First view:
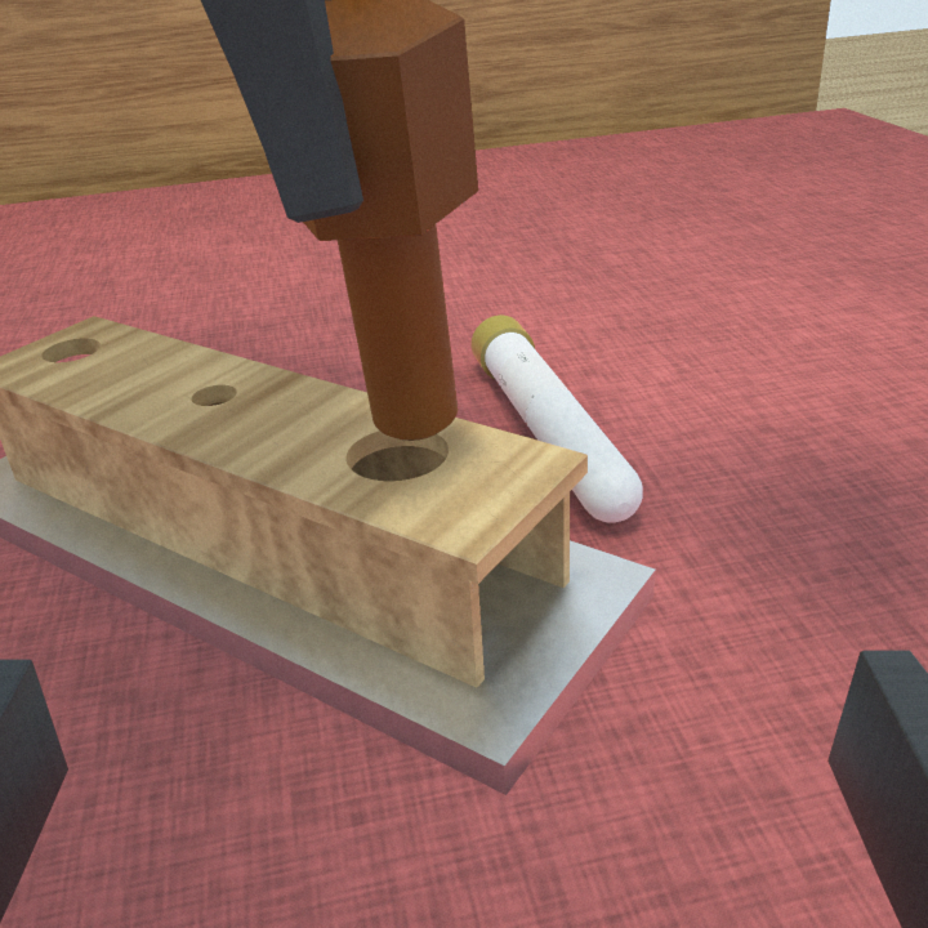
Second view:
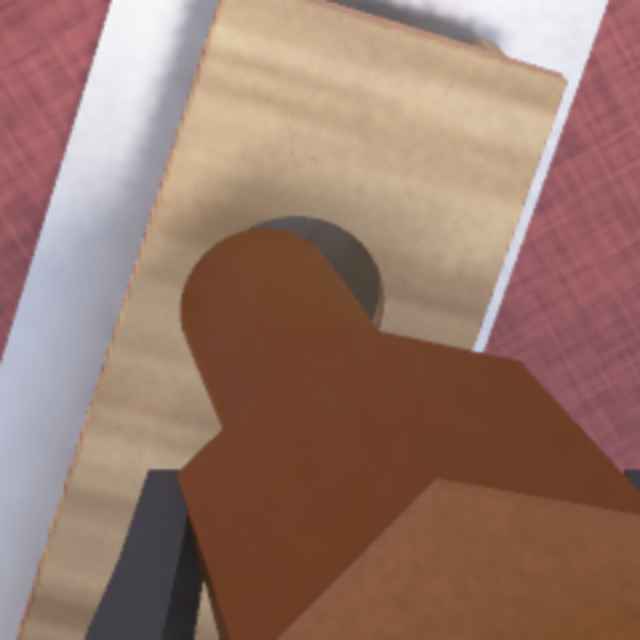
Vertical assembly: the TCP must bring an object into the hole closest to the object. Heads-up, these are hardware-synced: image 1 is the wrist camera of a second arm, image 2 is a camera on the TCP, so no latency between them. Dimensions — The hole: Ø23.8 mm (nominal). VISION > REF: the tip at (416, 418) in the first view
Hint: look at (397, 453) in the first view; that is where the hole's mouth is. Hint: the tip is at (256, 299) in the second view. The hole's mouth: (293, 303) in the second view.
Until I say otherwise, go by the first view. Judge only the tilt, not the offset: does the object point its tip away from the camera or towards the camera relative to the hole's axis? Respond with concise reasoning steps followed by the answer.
If it were straight, the object would be seen about 61° from end-on
It's seen about 52° from end-on
Its tail end leans 61 - 52 = 9° towards the camera, so its tip points away from the camera
So: Away

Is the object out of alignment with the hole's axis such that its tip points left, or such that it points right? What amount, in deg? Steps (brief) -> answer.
Tip at (416, 418)
50 mm back along its center line: (384, 218)
If it were straight, that would be at (394, 202)
The difference has a component of 12.2 px left
At about 5.04 px/mm, that's 12.2 / 5.04 = 2.4 mm
Its tail end leans asin(2.4 / 50) = 3° that way, so its tip points right
So: Right, 3°
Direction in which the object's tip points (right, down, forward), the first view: [0.09, 0.75, 0.66]
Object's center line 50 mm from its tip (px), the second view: (360, 484)
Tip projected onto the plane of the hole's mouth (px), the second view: (254, 279)
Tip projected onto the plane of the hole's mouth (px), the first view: (418, 443)

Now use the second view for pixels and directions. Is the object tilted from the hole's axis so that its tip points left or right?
Left

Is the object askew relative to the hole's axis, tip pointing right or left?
Left
